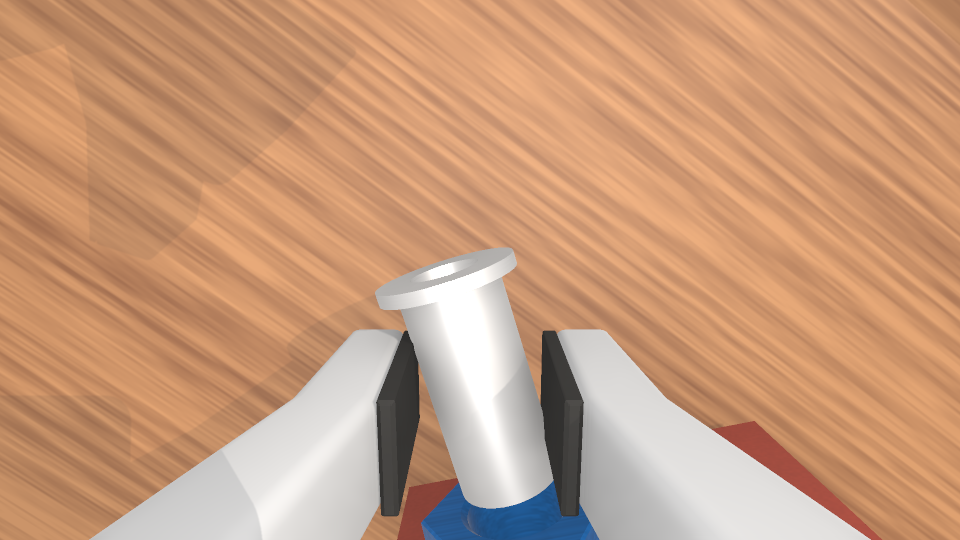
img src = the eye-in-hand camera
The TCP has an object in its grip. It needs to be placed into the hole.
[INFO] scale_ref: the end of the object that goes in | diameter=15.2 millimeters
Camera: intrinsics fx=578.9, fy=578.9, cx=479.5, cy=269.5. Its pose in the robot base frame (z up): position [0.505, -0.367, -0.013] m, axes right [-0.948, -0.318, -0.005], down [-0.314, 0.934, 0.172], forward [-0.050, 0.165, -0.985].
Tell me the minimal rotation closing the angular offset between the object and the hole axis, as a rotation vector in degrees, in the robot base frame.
[0, 0, -5]
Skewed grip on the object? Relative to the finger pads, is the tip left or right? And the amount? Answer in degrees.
17° right
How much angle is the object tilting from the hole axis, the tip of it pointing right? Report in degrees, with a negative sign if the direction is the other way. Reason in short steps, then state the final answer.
Tip at [510, 476]
30 mm back along its center line: [451, 292]
If it were straight, that would be at [469, 288]
The difference has a component of 18.5 px left
At about 6.96 px/mm, that's 18.5 / 6.96 = 2.7 mm
Its tail end leans asin(2.7 / 30) = 5° that way, so its tip points right
So: 5
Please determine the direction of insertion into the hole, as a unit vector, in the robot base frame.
[-0.51, 0.86, 0.00]
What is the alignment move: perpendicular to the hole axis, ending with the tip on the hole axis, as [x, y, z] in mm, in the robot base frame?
[0.0, 0.0, 0.0]
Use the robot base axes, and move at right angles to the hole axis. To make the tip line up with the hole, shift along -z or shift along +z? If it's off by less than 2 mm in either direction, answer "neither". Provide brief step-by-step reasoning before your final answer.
Move right ≈ 0.0 mm, along [-0.86, -0.51, -0.07]
Move to the far side ≈ 0.0 mm, along [0.06, 0.03, -1.00]
z: 0.0 × -0.07 + 0.0 × -1.0 = 0.0 mm
So: neither
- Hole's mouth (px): [516, 502]
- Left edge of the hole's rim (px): [466, 513]
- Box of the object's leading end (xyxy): [462, 449, 558, 508]
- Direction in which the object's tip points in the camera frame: [0.29, 0.94, 0.17]
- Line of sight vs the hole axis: 58°
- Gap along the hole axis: 4.4 mm
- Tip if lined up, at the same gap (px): [510, 476]
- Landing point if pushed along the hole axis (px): [515, 502]
